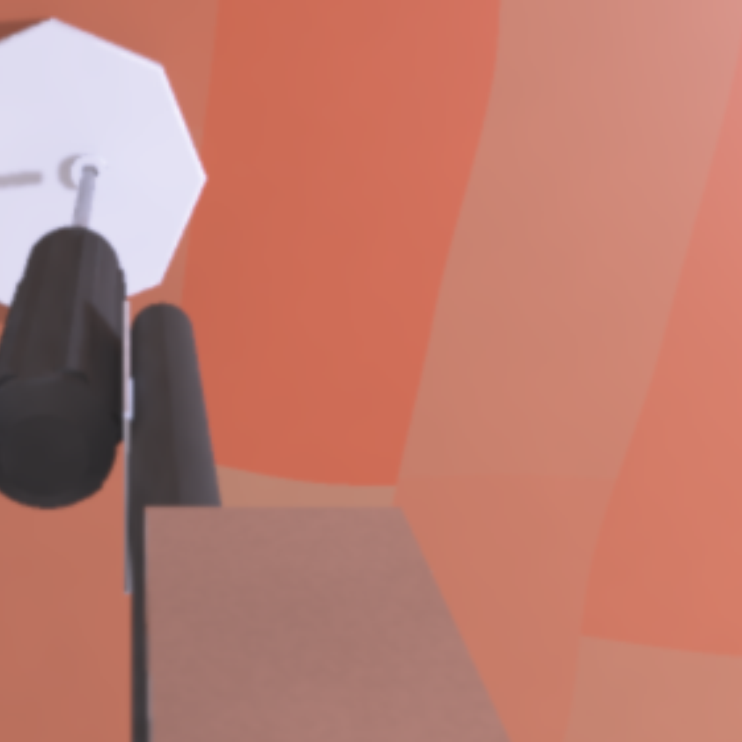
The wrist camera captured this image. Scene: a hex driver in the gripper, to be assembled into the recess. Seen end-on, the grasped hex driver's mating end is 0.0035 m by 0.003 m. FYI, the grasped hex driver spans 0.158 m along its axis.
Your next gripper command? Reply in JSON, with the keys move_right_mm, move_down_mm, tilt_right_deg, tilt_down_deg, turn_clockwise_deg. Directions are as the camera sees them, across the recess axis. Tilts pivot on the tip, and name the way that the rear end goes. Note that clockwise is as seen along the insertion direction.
{"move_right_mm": 0.0, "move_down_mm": 0.0, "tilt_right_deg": 0, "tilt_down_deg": 0, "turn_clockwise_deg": 0}
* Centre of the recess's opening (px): (88, 172)
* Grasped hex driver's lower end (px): (88, 176)
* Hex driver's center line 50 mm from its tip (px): (80, 226)
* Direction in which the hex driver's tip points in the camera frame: [0.00, -0.34, 0.94]

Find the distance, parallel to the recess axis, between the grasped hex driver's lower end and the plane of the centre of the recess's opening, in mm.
Hard to tell when looking along the axis: about 0 to 27 mm. A side view would settle it.
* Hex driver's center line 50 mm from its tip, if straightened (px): (80, 228)
